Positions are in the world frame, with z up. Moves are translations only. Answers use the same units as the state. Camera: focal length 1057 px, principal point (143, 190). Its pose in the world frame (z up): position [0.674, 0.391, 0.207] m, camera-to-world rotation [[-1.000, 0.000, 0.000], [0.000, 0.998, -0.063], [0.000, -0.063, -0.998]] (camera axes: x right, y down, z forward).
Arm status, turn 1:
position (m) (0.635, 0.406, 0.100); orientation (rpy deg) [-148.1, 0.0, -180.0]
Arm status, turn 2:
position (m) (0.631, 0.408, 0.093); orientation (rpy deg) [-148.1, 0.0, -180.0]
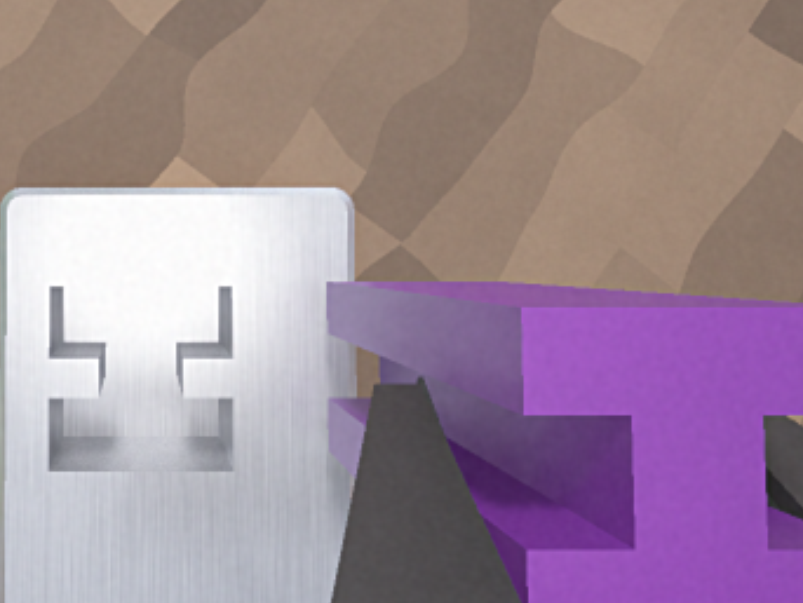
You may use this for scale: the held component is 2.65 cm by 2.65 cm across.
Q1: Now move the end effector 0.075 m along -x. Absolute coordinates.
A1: (0.556, 0.408, 0.093)
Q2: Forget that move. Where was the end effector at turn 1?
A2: (0.635, 0.406, 0.100)
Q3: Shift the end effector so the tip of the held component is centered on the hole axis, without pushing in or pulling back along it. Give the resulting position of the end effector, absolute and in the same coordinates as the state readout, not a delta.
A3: (0.674, 0.411, 0.093)
